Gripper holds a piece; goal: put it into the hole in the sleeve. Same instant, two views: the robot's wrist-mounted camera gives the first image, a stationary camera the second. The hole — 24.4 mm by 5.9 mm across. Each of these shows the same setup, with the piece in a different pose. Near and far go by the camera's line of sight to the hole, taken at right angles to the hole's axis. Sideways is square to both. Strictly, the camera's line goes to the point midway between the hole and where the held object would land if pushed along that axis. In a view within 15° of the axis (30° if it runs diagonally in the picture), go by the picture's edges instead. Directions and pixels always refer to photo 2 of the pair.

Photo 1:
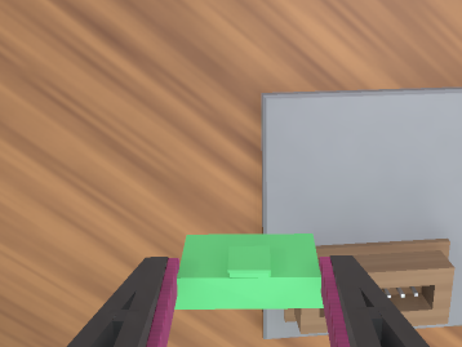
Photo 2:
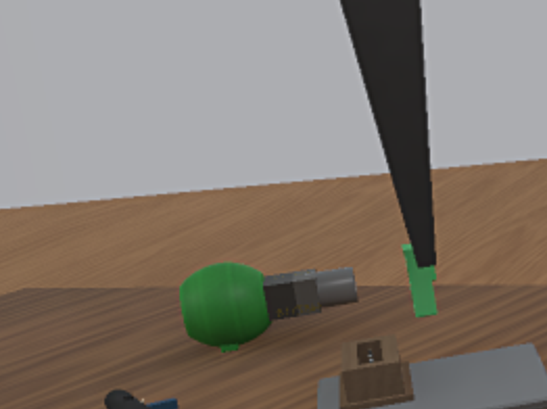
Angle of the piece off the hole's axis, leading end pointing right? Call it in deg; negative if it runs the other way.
0
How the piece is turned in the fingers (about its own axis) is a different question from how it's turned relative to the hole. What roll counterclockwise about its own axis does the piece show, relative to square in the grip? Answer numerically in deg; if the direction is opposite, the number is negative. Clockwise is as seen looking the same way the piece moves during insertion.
0
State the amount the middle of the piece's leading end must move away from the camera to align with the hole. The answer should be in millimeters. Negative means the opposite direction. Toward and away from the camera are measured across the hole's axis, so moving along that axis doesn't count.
-26.6
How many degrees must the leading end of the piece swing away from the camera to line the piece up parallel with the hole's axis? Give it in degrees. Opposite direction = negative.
6
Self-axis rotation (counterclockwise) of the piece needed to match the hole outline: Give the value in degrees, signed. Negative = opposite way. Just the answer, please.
0
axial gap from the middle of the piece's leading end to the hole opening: 2.2 mm

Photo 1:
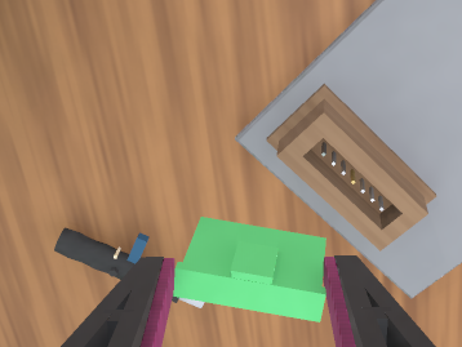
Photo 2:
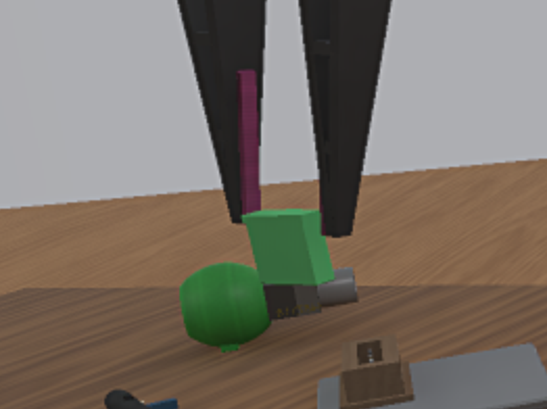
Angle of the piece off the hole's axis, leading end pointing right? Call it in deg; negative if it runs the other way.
3
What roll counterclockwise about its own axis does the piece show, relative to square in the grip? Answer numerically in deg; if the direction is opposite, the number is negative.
-7
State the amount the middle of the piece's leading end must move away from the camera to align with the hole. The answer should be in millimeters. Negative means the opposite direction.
-11.4
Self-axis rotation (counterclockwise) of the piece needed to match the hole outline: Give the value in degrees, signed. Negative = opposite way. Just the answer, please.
-36
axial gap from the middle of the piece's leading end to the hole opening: 18.5 mm

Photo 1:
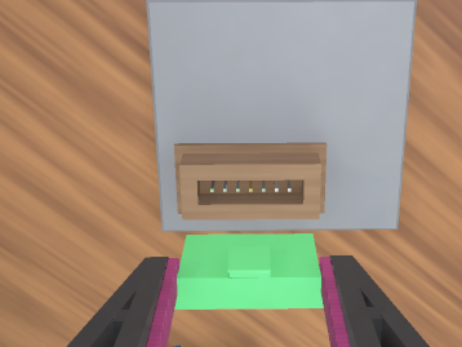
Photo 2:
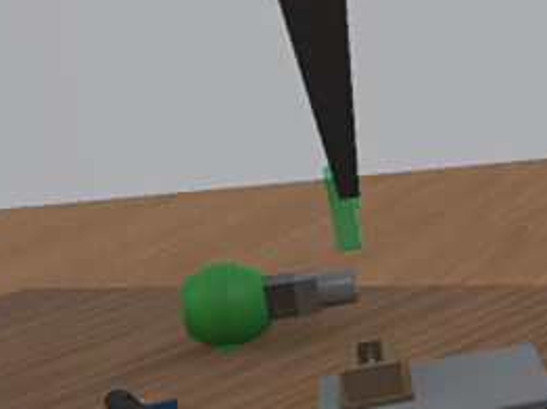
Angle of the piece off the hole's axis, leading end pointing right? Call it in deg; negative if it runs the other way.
0
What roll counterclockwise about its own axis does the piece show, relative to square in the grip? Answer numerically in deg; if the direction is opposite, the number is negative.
0
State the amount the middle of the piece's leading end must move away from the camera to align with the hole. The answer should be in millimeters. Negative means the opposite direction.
0.0
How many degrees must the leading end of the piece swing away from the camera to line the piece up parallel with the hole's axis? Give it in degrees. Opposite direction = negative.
0
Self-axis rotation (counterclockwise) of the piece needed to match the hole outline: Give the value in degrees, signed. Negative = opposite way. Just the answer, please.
0
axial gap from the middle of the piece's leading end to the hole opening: 28.4 mm

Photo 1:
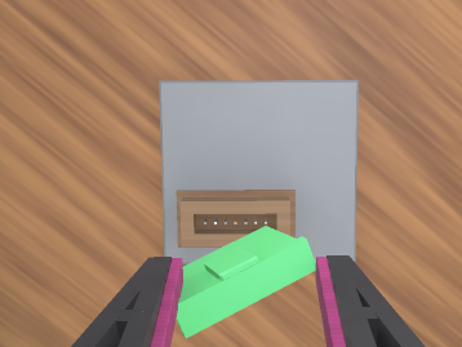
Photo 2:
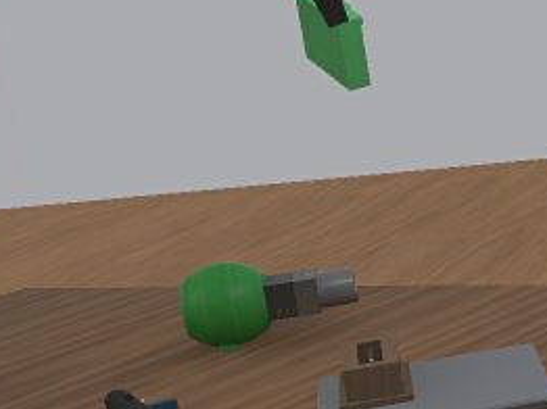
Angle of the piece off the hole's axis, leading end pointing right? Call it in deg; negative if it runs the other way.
0
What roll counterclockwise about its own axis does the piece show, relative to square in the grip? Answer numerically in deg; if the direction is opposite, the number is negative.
22
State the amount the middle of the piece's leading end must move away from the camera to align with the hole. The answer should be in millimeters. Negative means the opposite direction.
-1.5
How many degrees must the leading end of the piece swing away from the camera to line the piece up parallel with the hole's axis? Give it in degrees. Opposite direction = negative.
-20
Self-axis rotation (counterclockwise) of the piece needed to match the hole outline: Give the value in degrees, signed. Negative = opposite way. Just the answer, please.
-22
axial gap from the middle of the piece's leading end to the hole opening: 70.0 mm

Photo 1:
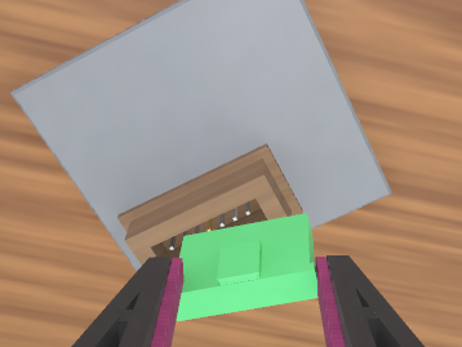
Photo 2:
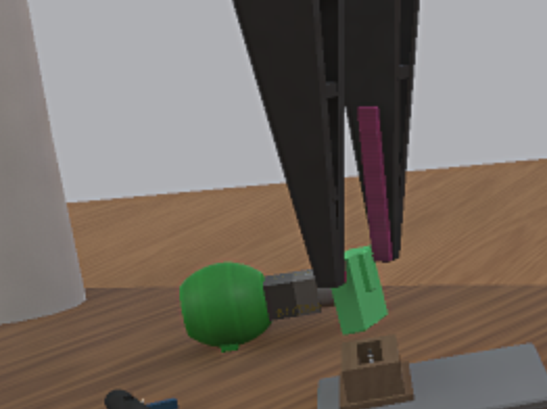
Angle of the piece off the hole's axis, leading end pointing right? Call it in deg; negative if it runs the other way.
3
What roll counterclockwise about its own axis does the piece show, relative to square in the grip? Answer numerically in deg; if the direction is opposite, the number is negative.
13
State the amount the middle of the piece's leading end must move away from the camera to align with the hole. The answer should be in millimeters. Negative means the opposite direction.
9.3
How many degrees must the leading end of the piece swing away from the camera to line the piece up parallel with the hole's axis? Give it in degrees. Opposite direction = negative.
5
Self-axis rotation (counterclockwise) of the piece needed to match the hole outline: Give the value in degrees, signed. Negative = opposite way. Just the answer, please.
13
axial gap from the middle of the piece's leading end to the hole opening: 8.9 mm

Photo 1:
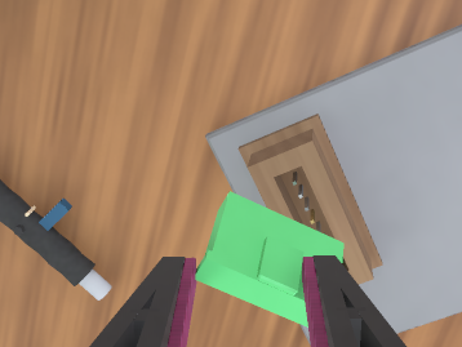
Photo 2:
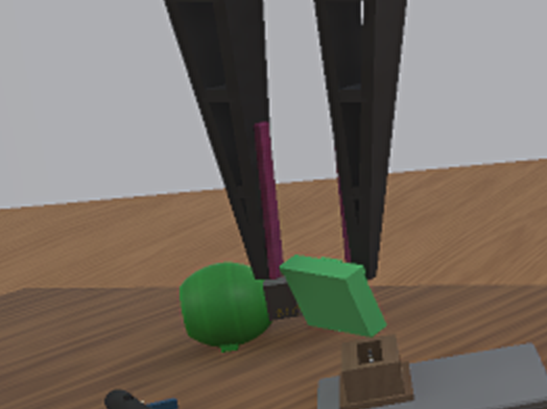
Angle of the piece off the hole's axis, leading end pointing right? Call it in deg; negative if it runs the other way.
12
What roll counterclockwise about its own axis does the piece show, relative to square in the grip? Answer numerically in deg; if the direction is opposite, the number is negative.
-25
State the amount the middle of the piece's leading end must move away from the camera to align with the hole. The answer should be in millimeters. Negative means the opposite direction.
-4.9
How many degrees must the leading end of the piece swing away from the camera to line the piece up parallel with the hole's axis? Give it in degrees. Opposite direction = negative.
-15
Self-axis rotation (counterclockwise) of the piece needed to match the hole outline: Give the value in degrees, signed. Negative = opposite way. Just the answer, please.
-38
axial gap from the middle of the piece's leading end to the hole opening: 6.5 mm
